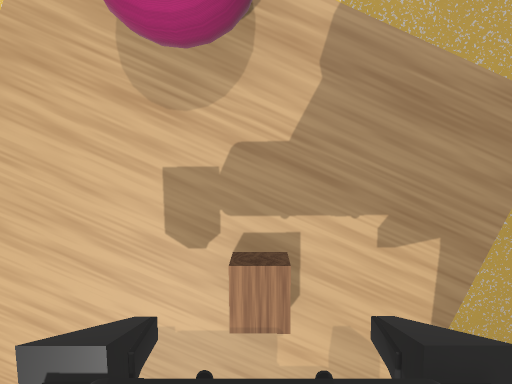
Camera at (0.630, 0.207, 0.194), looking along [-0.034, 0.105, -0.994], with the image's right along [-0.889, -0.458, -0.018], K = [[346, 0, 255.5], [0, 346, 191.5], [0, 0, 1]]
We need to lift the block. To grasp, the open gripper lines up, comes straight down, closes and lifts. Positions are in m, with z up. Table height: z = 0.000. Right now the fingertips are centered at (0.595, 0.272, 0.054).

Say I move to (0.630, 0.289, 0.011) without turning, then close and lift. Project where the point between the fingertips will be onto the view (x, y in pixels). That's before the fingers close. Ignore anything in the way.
(192, 287)

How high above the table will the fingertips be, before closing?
0.011 m

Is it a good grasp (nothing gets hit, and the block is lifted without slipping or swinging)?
No.

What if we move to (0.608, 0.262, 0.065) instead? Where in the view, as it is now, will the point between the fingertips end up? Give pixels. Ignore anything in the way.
(246, 304)

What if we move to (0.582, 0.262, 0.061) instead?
(304, 330)

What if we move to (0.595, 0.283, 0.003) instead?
(254, 298)

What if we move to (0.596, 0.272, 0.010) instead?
(263, 287)

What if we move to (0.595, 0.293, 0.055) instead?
(241, 369)

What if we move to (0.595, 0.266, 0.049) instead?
(270, 310)

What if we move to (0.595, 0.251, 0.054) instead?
(286, 285)
